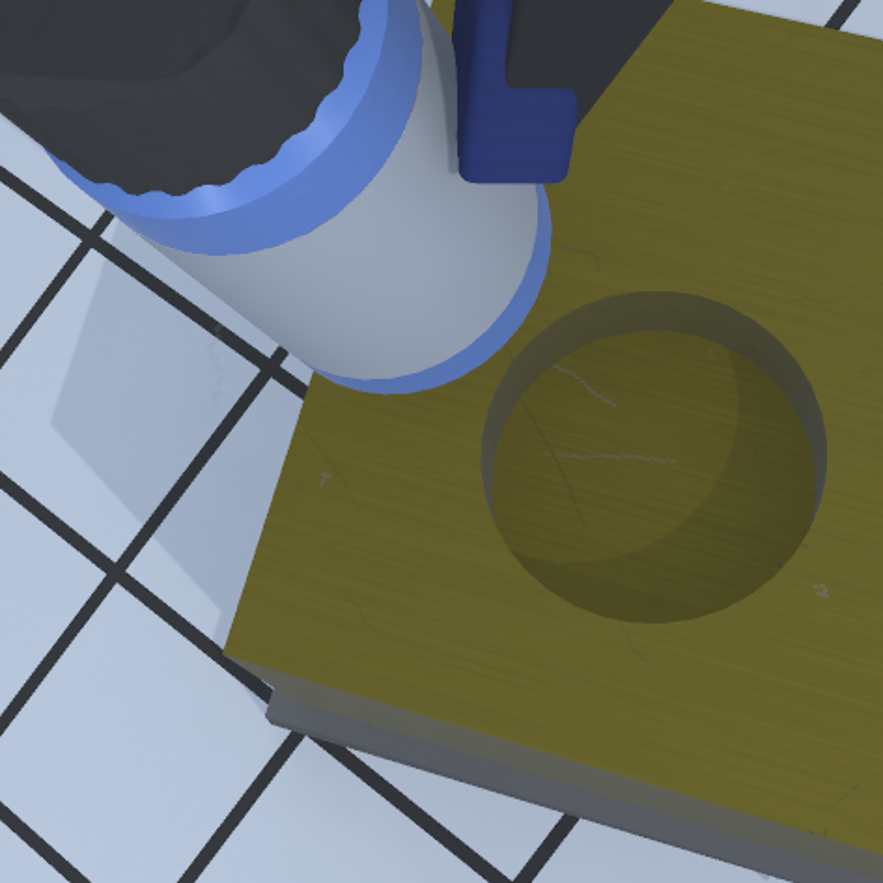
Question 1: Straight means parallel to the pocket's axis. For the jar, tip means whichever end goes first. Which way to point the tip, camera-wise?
Away from the camera.
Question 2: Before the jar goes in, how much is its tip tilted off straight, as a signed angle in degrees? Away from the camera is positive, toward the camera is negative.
-2°
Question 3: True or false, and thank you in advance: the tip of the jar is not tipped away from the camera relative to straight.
True
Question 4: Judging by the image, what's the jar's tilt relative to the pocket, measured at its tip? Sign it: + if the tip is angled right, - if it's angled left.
10°
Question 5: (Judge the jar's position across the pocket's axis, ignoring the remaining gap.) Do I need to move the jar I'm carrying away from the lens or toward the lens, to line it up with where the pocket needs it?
I need to move it toward the lens.
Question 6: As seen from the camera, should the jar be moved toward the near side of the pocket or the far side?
near
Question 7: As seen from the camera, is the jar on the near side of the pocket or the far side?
far
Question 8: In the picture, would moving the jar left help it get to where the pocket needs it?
No
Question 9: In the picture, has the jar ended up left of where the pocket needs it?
Yes
